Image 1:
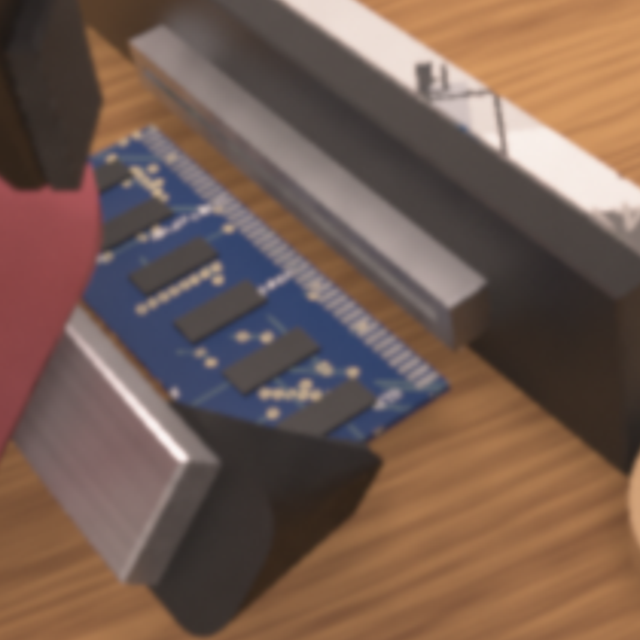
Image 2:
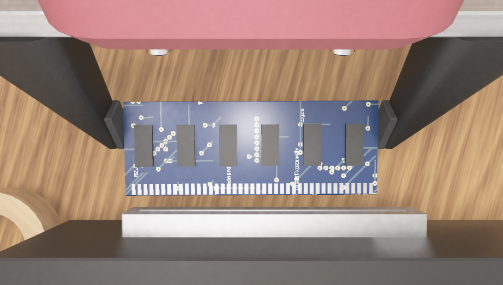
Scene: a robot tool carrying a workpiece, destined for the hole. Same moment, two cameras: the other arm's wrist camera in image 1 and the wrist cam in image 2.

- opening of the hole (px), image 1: (272, 179)
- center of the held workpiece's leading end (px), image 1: (284, 243)
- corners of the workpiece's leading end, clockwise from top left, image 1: (157, 129), (441, 375), (442, 382), (159, 136)
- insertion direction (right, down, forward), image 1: [0.75, -0.46, 0.47]
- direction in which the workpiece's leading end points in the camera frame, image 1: [0.75, -0.44, 0.49]
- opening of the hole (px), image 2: (273, 210)
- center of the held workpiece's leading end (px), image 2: (251, 194)
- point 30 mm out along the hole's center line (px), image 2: (273, 115)
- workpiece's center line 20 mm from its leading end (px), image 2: (250, 135)
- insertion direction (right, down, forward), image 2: [0.00, 1.00, 0.02]
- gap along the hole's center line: 3.7 mm
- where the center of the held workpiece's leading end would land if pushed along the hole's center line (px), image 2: (251, 205)
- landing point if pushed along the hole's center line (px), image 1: (303, 231)

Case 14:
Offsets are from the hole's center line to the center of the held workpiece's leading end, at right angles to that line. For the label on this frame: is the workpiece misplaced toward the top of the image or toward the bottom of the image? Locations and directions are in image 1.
Bottom

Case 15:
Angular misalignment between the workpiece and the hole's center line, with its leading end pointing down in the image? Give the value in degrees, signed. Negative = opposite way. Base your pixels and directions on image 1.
1

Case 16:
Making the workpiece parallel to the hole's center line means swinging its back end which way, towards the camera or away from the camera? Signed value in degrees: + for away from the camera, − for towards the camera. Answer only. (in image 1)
2

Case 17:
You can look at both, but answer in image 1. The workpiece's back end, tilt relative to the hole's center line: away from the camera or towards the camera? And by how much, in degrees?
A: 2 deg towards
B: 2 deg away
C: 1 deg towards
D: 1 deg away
A
